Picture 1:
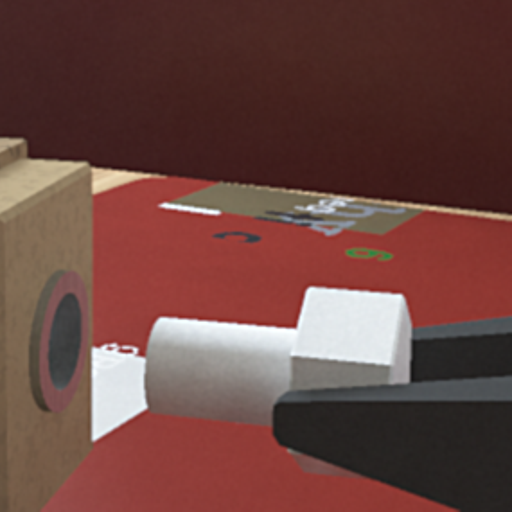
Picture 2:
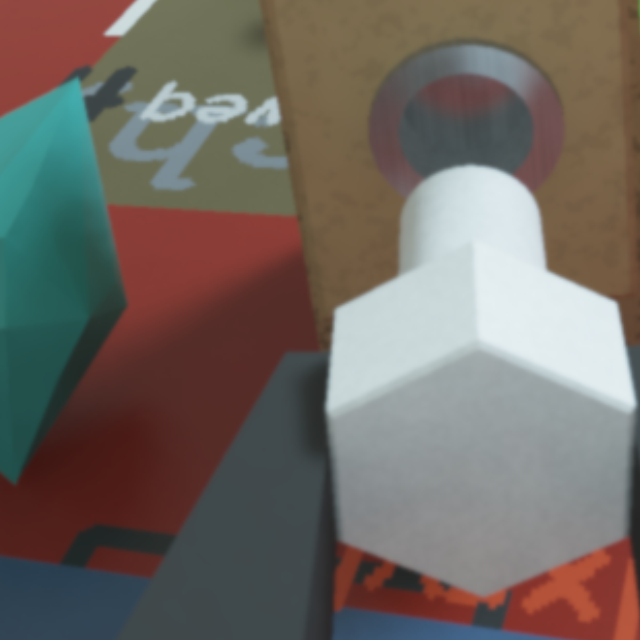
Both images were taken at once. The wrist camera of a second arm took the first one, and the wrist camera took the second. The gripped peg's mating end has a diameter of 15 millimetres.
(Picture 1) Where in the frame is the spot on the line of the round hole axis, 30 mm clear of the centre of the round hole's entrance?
(245, 358)

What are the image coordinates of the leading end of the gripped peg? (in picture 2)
(469, 226)

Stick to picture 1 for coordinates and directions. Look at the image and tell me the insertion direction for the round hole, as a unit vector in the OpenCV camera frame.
[-0.97, -0.04, 0.25]

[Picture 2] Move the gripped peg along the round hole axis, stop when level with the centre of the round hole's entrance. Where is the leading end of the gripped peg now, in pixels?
(466, 151)

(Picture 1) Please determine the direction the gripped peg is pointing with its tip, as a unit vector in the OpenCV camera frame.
[-0.97, -0.04, 0.25]

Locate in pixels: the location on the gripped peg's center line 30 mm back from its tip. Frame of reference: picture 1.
(344, 384)

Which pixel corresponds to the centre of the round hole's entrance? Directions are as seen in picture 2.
(466, 133)

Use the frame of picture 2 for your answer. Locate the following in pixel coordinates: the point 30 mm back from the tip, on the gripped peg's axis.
(478, 411)

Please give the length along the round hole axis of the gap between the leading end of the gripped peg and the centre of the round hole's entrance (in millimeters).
15.7 mm

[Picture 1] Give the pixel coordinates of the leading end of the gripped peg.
(157, 365)

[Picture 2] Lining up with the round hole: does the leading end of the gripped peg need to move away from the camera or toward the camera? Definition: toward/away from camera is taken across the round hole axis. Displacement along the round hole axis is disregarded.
Toward

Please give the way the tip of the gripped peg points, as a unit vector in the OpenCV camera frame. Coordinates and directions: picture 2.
[0.03, -0.50, 0.87]

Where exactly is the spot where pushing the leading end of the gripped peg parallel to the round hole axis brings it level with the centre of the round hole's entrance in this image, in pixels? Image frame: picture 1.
(65, 355)

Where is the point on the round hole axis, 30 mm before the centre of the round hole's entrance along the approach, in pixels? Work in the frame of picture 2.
(473, 285)

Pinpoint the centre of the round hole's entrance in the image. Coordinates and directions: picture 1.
(65, 341)
